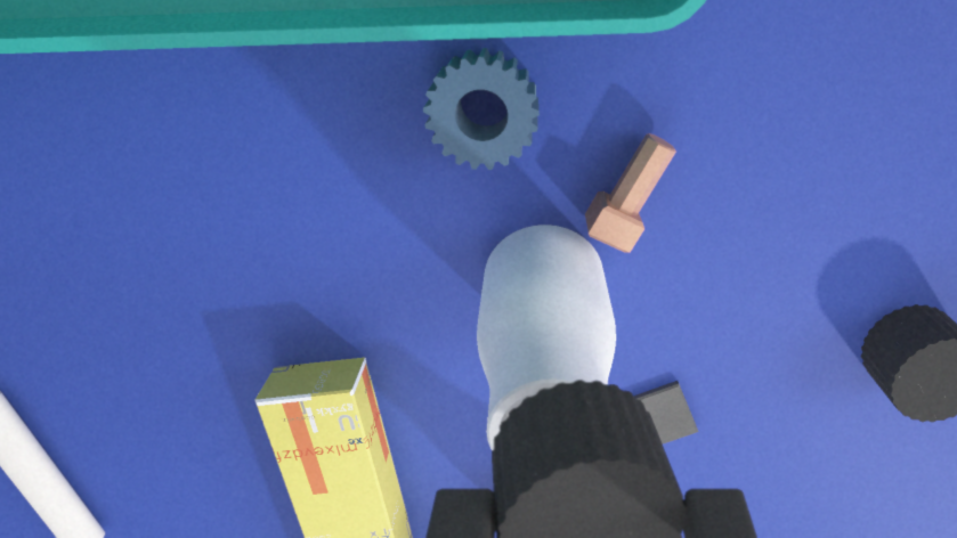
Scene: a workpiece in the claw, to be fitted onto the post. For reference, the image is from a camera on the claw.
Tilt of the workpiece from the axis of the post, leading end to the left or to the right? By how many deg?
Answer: 6 degrees left
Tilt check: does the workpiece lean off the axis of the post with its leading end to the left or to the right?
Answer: left
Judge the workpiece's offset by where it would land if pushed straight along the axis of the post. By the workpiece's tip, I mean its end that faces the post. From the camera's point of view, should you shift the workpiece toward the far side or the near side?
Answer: The far side
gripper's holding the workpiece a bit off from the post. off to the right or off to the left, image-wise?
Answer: to the right
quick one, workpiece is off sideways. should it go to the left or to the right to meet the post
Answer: to the left
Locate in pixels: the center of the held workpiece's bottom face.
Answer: (574, 447)
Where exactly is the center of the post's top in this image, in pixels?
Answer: (550, 432)
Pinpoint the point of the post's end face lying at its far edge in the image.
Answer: (554, 478)
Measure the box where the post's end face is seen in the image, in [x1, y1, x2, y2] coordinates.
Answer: [489, 383, 611, 478]
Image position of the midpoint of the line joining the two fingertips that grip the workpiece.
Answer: (589, 506)
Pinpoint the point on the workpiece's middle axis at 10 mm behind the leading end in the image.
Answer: (584, 491)
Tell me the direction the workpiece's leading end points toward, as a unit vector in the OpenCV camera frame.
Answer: [-0.15, -0.39, 0.91]
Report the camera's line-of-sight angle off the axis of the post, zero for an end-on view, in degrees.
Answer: 43
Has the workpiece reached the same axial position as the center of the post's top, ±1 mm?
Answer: no
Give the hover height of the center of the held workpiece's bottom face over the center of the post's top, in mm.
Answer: 10.3
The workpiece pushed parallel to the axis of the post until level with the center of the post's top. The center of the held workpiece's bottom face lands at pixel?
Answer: (571, 408)
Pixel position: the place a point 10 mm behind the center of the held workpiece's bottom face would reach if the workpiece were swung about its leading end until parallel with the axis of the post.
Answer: (578, 492)
